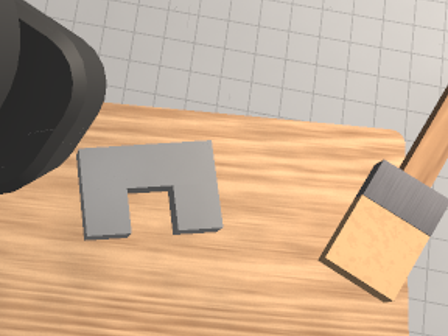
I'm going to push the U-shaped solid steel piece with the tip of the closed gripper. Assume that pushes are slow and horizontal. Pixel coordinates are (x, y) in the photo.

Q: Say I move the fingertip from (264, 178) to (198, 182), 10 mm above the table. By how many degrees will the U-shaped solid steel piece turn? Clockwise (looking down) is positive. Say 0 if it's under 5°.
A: 0

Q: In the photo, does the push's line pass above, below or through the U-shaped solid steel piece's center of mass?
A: Through it

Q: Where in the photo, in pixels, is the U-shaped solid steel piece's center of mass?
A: (147, 186)

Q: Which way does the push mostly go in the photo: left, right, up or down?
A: left
